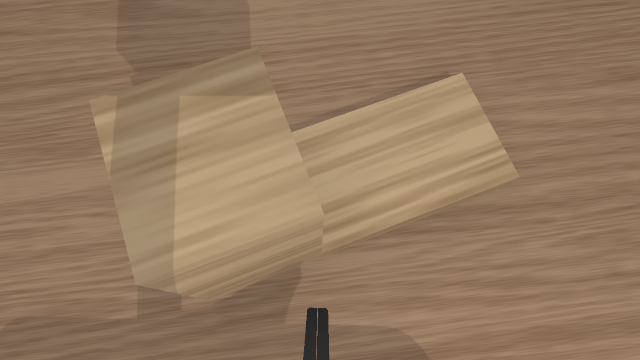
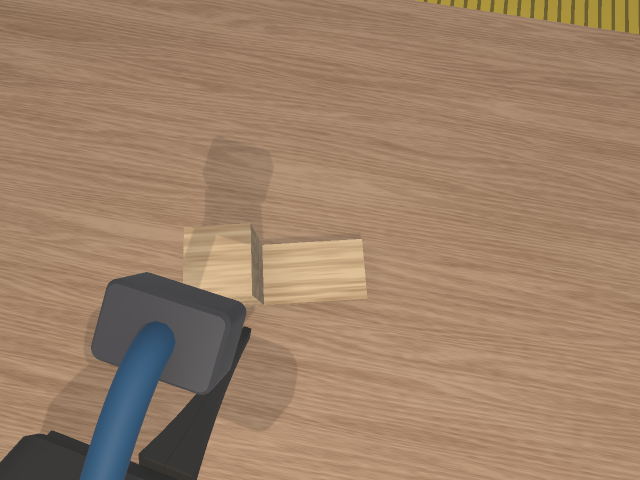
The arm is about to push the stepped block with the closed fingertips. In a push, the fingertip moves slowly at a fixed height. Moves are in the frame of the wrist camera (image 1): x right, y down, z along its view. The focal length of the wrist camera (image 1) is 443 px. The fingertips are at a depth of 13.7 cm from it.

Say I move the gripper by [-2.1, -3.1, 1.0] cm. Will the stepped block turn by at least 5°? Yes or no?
Yes
